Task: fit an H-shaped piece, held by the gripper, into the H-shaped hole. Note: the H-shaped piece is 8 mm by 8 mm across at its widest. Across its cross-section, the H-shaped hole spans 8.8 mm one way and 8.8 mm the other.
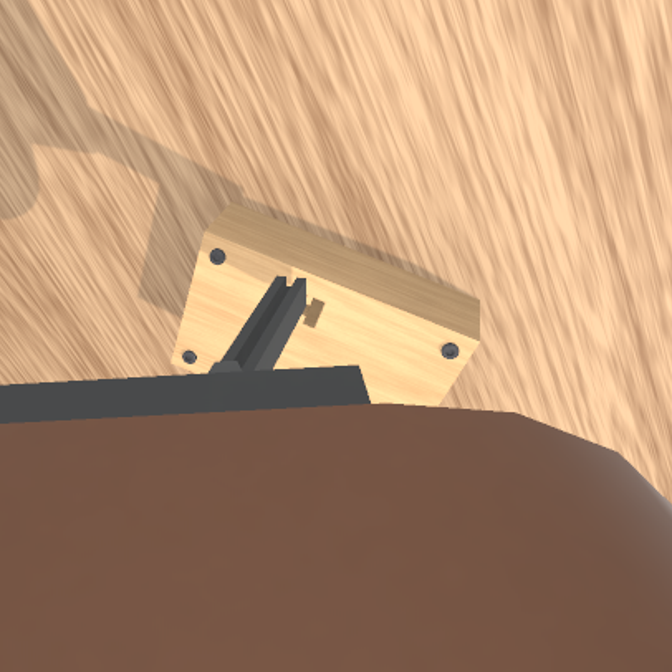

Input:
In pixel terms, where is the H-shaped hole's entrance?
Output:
(304, 310)
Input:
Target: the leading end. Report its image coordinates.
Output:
(291, 291)
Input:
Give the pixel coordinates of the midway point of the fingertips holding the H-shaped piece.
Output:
(228, 391)
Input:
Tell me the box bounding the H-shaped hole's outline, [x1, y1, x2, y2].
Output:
[285, 292, 324, 327]
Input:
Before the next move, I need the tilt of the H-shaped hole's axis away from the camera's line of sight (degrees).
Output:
30 degrees
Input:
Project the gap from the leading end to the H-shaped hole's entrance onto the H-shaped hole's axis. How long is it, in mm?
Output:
6 mm
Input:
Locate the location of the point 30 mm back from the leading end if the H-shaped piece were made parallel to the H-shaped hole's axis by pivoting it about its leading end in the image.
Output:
(261, 348)
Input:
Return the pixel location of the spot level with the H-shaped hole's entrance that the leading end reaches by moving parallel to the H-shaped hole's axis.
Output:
(296, 280)
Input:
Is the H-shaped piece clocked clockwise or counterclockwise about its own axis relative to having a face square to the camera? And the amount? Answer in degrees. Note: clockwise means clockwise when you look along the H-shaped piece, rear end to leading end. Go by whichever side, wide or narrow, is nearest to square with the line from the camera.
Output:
Counterclockwise, 28 degrees
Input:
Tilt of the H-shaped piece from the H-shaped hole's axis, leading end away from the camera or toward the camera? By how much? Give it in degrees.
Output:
Toward, 1 degree
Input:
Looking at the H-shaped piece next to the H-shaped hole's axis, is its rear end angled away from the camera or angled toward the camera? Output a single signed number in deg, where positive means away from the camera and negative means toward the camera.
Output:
1
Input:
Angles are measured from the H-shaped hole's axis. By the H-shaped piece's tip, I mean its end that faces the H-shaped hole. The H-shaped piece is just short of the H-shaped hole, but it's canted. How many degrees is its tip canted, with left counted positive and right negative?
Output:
-2°
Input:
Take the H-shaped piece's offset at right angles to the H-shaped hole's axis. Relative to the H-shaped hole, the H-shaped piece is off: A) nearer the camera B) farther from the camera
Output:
A
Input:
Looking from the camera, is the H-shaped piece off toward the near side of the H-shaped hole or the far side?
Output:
Near side
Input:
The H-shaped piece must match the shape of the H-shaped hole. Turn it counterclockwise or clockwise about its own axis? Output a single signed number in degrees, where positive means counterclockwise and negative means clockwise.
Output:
-19
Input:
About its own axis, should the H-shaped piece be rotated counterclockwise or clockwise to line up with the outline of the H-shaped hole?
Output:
Clockwise
